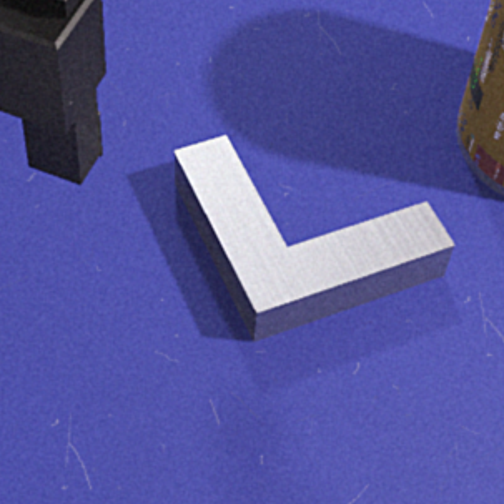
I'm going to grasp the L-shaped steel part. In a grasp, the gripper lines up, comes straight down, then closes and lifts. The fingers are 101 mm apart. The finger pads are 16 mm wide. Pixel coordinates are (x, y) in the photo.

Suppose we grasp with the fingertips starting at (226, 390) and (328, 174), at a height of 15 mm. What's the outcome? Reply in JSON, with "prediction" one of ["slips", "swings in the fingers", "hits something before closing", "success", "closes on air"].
{"prediction": "success"}
